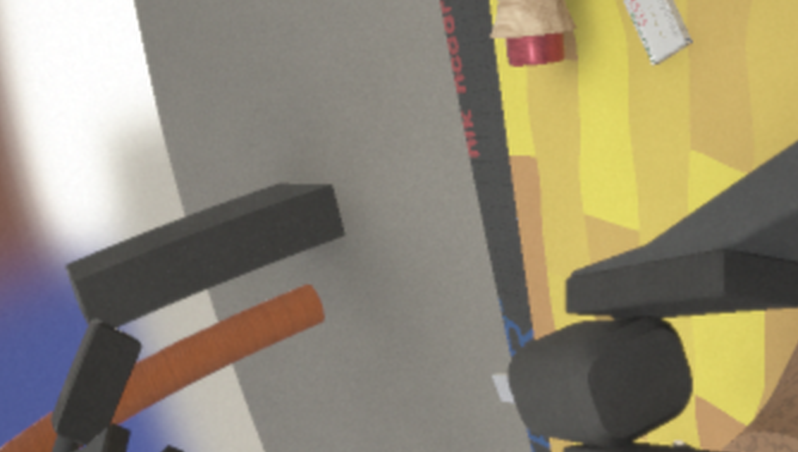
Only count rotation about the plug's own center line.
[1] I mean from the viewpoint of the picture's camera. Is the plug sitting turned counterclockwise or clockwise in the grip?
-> counterclockwise
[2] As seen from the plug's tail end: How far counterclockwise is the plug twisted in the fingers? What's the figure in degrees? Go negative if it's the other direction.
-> 24
